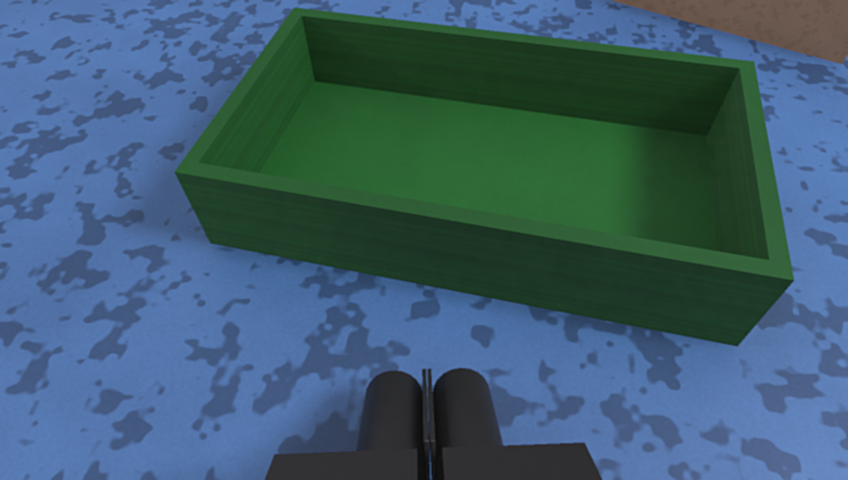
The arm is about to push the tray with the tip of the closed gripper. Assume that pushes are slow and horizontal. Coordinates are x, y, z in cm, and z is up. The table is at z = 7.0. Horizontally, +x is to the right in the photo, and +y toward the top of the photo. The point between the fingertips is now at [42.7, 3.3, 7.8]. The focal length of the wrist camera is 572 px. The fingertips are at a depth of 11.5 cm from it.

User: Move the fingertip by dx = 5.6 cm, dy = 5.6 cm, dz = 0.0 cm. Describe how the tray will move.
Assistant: It slides, and turns counterclockwise by about 30° (seen from above).
